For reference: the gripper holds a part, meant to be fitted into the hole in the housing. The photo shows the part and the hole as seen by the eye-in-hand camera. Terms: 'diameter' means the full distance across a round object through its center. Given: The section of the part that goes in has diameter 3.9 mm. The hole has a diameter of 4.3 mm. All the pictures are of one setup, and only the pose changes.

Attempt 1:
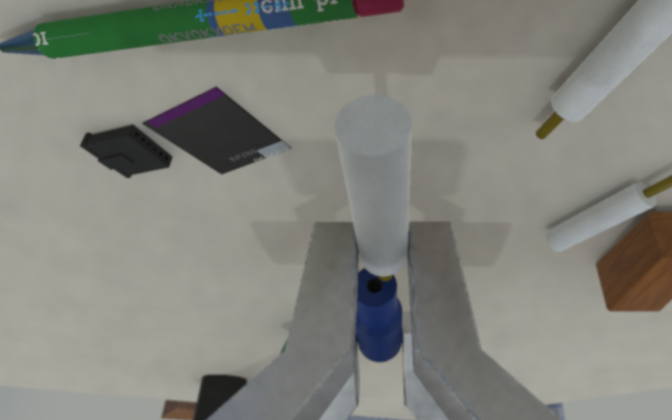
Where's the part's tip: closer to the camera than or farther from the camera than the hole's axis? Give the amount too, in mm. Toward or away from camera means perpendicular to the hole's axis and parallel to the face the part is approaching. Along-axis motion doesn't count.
Farther, 1.3 mm

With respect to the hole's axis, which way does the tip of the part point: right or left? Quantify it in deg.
Right, 1 degree

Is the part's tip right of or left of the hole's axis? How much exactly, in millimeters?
Right, 3.1 mm

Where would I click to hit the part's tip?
(385, 274)

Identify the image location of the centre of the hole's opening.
(374, 285)

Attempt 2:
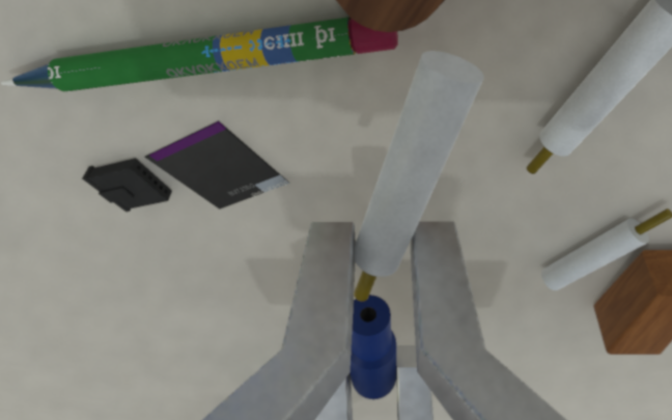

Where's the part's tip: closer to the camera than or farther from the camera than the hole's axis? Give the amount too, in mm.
Closer, 0.2 mm

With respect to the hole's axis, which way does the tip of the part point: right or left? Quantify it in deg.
Left, 18 degrees

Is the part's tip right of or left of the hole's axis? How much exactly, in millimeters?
Left, 1.4 mm

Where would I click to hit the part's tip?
(360, 295)

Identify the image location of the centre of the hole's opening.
(368, 314)

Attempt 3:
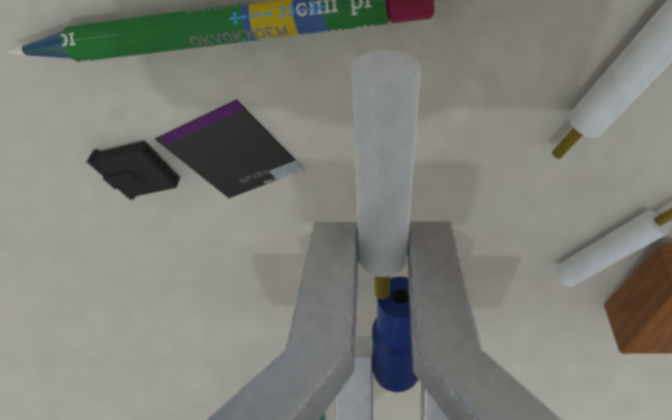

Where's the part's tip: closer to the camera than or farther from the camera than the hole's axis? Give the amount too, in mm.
Farther, 0.6 mm

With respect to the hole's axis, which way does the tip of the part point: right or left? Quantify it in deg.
0 degrees

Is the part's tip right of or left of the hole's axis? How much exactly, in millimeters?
Left, 4.8 mm

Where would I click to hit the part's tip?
(382, 293)

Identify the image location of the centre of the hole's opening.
(400, 296)

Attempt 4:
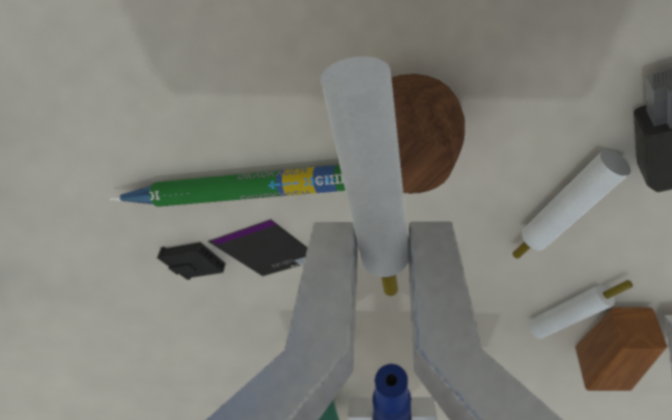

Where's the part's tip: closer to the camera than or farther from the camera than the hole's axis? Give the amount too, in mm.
Closer, 3.1 mm

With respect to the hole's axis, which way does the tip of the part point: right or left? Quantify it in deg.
Right, 5 degrees

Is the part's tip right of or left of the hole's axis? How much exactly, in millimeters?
Right, 0.5 mm

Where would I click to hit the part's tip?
(390, 289)

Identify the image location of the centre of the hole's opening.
(391, 380)

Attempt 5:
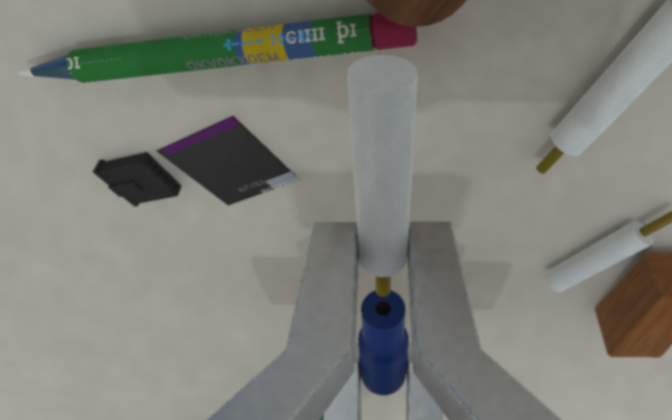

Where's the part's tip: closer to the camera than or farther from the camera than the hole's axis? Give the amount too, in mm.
0.0 mm

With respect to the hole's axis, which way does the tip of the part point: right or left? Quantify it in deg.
0 degrees

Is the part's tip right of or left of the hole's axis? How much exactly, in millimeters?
0.0 mm

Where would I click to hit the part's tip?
(383, 290)

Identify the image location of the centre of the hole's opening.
(383, 308)

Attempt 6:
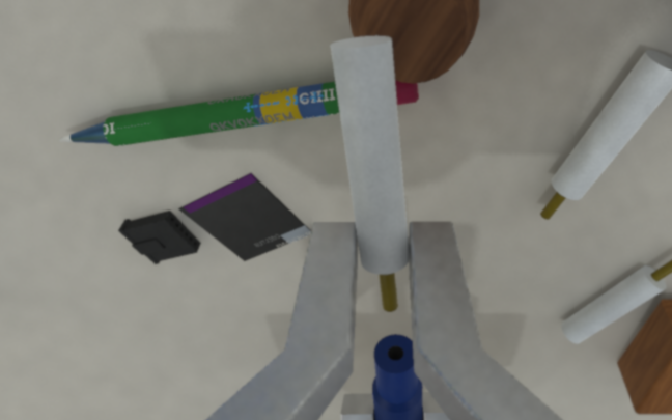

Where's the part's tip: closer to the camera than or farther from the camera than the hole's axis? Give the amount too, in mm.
Closer, 1.2 mm

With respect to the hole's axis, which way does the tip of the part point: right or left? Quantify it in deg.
Right, 3 degrees

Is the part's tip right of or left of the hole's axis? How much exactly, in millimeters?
Left, 0.8 mm

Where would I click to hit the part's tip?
(390, 306)

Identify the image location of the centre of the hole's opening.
(395, 353)

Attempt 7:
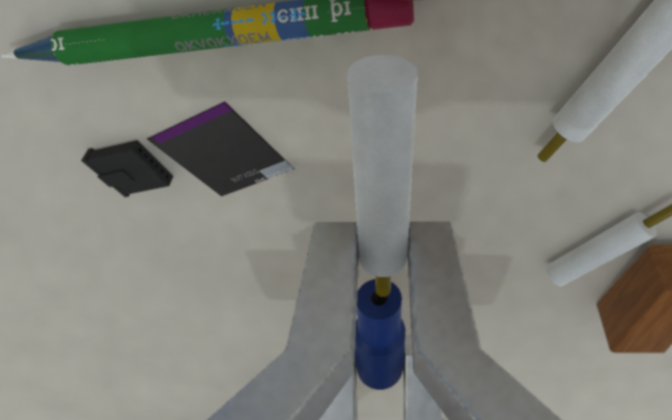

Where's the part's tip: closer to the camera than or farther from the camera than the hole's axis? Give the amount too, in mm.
Farther, 0.6 mm

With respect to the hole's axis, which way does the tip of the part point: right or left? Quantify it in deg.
0 degrees

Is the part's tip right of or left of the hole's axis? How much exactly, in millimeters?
Right, 1.1 mm

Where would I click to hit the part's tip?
(383, 290)

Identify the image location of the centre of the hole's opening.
(378, 298)

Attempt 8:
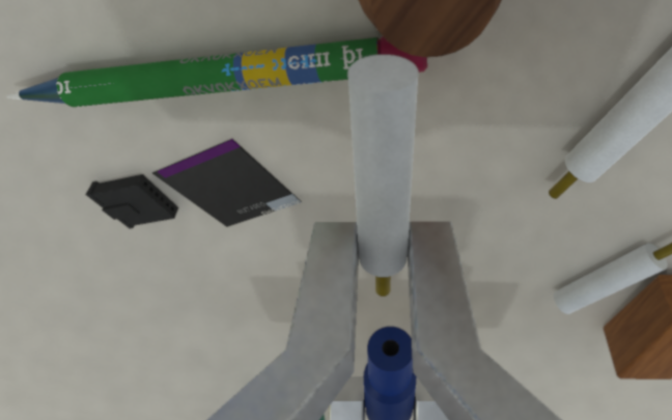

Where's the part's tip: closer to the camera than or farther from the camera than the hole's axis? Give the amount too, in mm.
Farther, 10.5 mm

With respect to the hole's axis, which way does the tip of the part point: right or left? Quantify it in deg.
0 degrees

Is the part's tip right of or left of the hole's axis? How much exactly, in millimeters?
Left, 2.2 mm

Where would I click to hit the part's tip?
(383, 290)

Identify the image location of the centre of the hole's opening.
(390, 347)
